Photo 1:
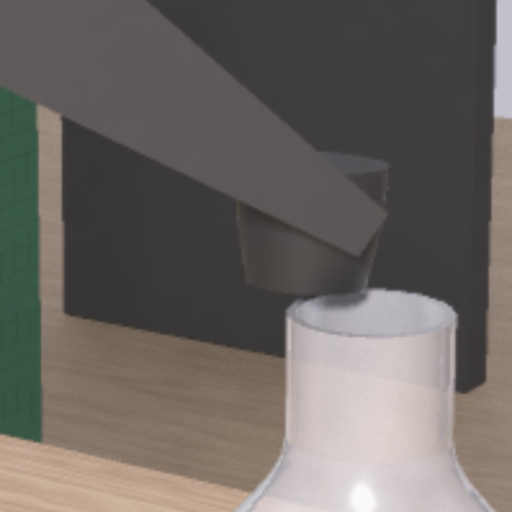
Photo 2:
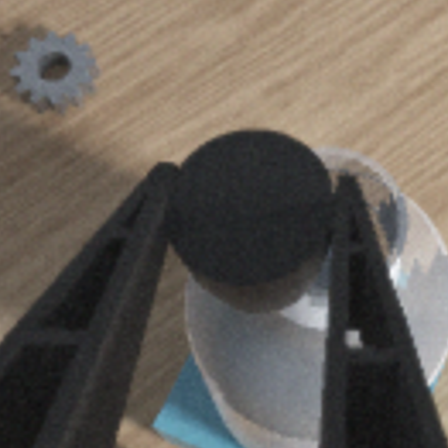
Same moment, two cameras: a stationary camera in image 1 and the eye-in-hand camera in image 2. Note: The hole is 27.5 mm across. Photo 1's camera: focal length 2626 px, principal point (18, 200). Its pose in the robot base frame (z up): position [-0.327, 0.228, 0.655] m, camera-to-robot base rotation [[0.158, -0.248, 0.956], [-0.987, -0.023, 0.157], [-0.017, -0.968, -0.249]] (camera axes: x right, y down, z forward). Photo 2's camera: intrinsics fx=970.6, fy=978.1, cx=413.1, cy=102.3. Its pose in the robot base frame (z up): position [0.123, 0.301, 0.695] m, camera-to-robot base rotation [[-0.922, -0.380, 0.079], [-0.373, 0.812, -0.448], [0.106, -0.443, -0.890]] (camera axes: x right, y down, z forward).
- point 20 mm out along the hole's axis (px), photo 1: (373, 208)
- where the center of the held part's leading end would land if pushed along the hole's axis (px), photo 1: (305, 298)
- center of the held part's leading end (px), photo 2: (263, 255)
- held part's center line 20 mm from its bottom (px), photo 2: (251, 211)
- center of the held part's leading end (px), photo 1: (305, 283)
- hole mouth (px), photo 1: (371, 312)
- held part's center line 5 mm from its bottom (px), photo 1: (307, 257)
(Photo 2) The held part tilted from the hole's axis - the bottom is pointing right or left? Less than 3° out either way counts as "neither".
right
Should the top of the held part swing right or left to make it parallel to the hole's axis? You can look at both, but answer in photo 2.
right
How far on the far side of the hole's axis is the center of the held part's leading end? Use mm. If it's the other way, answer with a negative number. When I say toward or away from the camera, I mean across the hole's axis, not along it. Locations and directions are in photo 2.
-7.9
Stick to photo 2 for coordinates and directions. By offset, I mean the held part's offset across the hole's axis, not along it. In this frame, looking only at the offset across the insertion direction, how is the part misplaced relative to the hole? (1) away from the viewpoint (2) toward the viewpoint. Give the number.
2
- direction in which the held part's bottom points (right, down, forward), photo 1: [-0.04, 0.99, 0.16]
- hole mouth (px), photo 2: (329, 219)
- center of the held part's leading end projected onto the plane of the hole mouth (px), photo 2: (264, 260)
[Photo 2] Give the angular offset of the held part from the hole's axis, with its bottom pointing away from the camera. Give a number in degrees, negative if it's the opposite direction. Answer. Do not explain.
-4.3
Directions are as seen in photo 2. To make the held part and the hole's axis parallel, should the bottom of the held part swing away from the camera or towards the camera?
away
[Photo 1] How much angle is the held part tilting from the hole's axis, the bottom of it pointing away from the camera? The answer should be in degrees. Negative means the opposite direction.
-5.4
